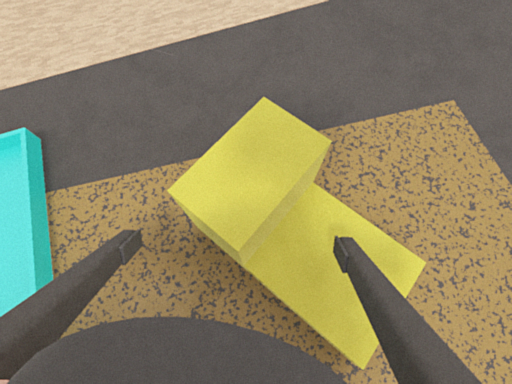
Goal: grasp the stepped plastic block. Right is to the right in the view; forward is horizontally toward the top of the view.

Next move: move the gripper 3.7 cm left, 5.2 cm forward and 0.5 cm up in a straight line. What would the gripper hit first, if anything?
The stepped plastic block
